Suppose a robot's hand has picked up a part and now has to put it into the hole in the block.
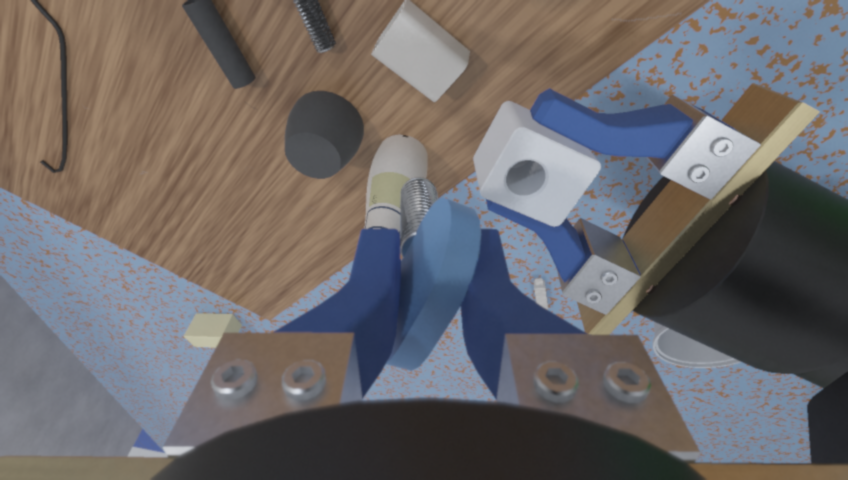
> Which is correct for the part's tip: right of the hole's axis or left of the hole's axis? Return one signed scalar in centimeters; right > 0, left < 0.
-2.9

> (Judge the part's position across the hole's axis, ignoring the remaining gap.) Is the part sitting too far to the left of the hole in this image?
Yes

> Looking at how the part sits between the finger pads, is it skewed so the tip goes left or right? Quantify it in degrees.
Left, 3 degrees

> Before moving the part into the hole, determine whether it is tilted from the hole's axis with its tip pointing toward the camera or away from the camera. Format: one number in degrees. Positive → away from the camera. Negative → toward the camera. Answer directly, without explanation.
-1

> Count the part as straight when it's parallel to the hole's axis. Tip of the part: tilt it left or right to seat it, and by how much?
Right by 3°

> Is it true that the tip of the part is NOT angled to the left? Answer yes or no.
no

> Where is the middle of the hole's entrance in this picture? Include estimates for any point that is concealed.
(526,179)

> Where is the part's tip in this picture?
(418,192)

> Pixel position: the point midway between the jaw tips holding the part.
(429,252)

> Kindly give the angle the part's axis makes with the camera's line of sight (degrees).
28 degrees

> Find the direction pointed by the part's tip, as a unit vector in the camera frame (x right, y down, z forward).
[-0.03, -0.56, 0.83]

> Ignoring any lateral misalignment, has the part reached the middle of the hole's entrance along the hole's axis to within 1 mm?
Yes

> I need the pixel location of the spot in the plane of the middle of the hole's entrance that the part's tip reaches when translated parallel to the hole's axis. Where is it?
(418,192)

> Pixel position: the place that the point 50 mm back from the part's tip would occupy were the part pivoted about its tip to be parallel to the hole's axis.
(412,322)
